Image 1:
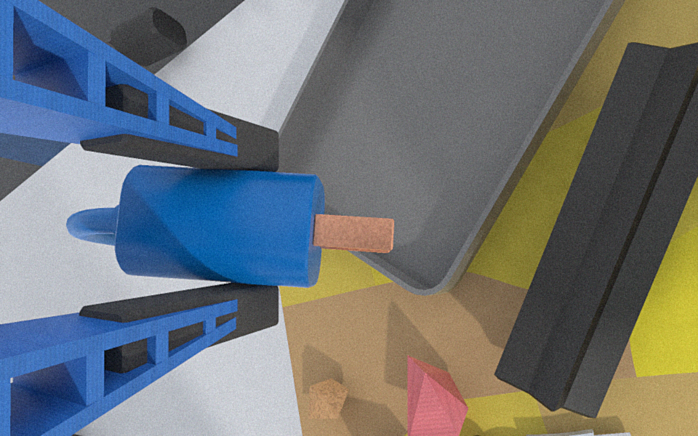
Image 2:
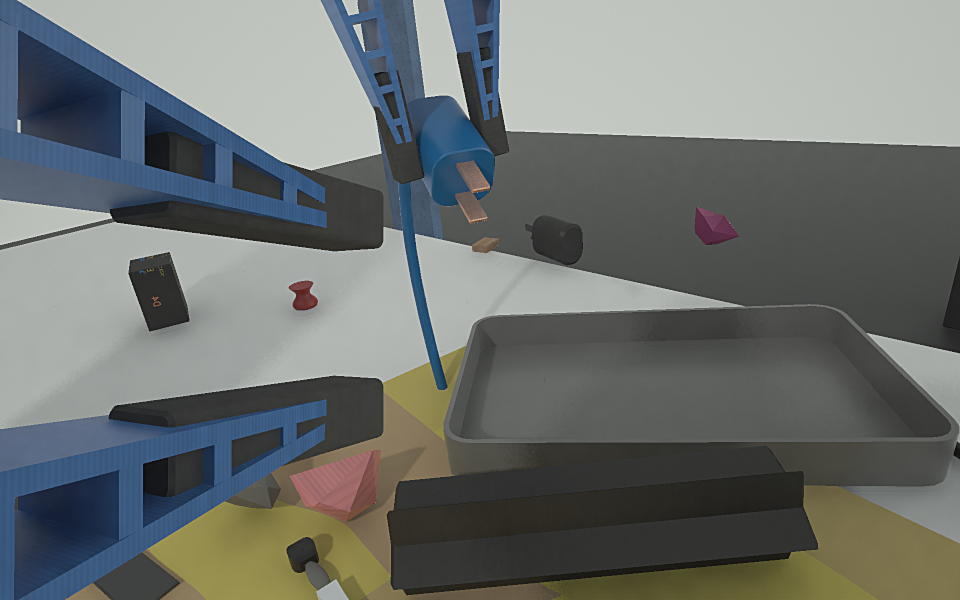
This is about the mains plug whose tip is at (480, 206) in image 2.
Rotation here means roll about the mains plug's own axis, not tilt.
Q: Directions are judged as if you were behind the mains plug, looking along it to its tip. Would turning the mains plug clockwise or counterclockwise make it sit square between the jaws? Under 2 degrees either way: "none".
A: clockwise
